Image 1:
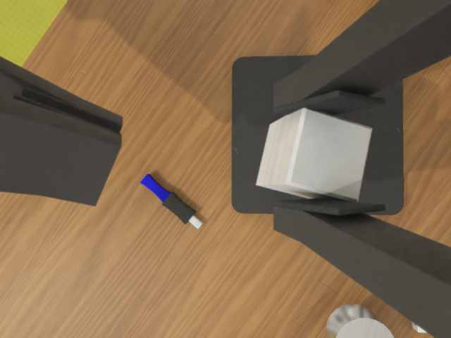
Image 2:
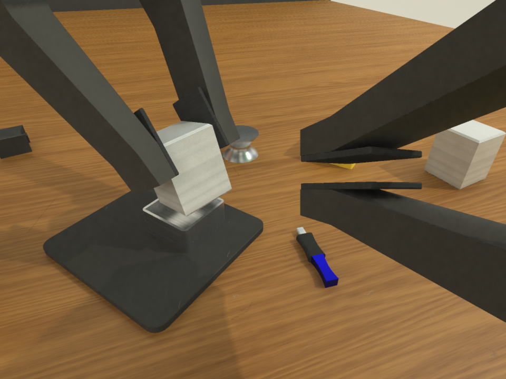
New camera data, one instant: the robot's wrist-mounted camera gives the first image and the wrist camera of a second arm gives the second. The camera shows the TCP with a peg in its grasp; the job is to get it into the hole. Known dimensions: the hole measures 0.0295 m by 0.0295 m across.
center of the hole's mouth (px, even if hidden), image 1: [302, 157]
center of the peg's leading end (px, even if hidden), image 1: [290, 162]
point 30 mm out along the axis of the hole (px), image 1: [315, 151]
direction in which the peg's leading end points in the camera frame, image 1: [-0.22, 0.04, 0.97]
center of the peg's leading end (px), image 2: [195, 197]
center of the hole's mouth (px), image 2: [183, 204]
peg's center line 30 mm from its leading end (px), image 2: [176, 145]
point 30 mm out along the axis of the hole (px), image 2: [177, 157]
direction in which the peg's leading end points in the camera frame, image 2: [0.24, 0.87, 0.44]
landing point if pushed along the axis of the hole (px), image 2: [196, 206]
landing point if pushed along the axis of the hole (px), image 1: [288, 163]
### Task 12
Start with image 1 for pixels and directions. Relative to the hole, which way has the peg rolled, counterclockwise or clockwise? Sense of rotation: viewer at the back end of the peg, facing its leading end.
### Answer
clockwise
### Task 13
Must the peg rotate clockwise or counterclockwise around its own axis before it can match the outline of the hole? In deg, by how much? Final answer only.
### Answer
counterclockwise, 14 degrees
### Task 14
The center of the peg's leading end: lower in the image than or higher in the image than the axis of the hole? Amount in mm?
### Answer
lower, 2.9 mm
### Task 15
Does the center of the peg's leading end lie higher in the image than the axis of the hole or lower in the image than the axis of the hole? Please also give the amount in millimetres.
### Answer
lower, 2.9 mm
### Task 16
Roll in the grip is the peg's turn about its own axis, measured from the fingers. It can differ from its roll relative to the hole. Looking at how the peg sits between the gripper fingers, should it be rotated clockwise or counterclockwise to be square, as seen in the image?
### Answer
Counterclockwise
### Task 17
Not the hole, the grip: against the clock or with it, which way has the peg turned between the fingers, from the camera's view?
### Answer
with
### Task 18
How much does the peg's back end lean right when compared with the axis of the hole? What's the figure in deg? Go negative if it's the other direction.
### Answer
16
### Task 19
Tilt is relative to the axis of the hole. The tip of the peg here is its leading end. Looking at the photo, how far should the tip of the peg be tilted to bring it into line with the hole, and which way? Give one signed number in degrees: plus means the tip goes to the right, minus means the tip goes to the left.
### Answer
16°
